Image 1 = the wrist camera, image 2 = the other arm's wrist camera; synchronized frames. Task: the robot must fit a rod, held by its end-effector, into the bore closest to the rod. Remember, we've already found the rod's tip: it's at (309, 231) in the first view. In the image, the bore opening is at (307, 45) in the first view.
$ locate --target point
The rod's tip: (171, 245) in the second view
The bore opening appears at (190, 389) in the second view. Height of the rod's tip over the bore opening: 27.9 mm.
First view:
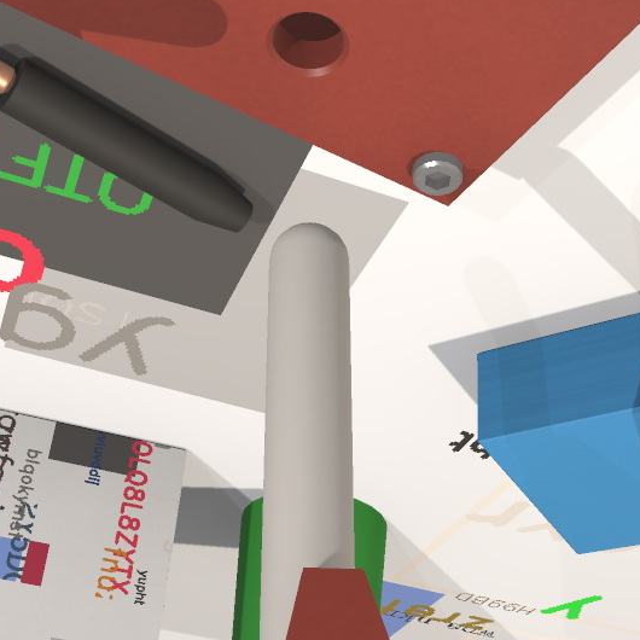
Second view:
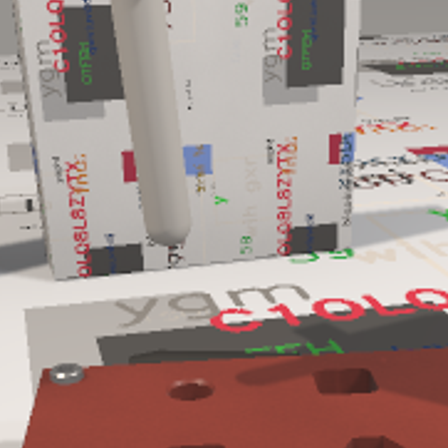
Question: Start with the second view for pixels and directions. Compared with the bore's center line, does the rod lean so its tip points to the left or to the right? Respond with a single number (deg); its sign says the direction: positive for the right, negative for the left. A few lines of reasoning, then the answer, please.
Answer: Tip at (171, 245)
30 mm back along its center line: (144, 54)
If it were straight, that would be at (159, 53)
The difference has a component of 14.8 px to the left
At about 6.39 px/mm, that's 14.8 / 6.39 = 2.3 mm
Its back end leans asin(2.3 / 30) = 4° that way, so its tip points to the right
So: +4
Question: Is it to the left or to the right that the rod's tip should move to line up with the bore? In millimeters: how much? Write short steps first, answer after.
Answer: Tip at (171, 245), bore at (190, 389)
Gap along the axis ≈ 27.9 mm
Pushed straight in, it lands at (180, 392)
Its miss has a component of 10.4 px to the left
Scale that way ≈ 5.25 px/mm
Offset = 10.4 / 5.25 = 2.0 mm
So: Right, 2.0 mm
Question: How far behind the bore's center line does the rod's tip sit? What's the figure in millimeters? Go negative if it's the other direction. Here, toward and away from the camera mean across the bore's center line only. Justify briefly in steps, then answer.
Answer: The second view: tip at (171, 245), bore at (190, 389)
The first view: tip at (309, 231), bore at (307, 45)
Let g be the gap along the axis, d the offset away from the second view's camera, and s the offset to the right in the second view
s ≈ -2.0 mm
In the second view it looks 24.9 mm out along the axis: 0.91 g + 0.41 d = 24.9
In the first view it looks 2.3 mm across the axis (right is positive): -0.41 d - 0.91 s = 2.3
Solving: g = 27.9 mm, d = -1.2 mm
So: -1.2
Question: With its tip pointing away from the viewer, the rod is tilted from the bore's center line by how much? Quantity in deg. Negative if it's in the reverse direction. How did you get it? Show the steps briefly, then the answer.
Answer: If it were straight, the rod would be seen about 74° from end-on
It's seen about 74° from end-on
Its back end leans 74 - 74 = 0°
So: 0
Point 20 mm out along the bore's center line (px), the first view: (293, 173)
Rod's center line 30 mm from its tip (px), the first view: (308, 496)
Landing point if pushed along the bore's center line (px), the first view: (327, 46)
